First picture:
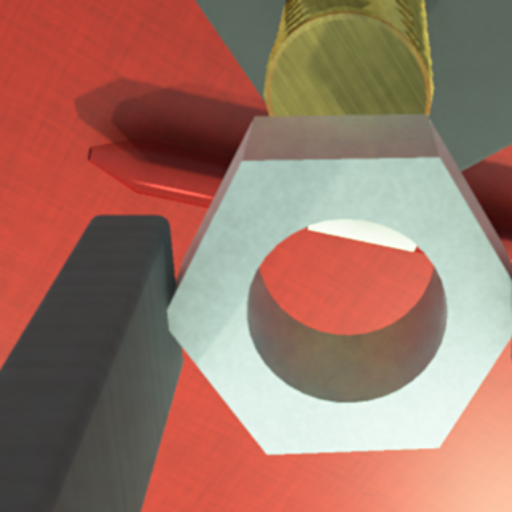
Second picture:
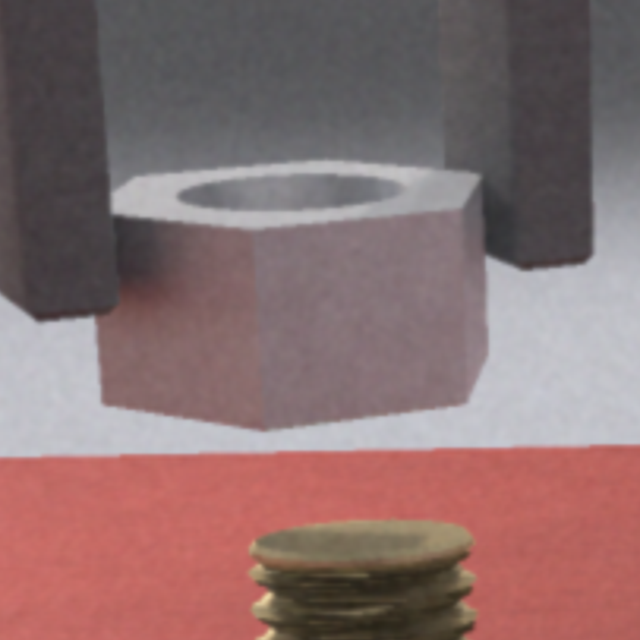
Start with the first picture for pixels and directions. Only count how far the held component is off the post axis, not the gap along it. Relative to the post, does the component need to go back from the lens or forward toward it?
Forward toward the lens, 17 mm.
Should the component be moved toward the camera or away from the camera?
toward the camera
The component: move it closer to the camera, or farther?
Closer
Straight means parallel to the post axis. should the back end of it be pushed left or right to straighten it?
left
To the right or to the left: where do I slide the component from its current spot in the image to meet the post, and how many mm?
To the left, 1 mm
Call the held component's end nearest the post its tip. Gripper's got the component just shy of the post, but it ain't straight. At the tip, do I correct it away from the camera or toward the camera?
Toward
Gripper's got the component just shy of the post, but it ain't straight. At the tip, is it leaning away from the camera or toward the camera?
Away
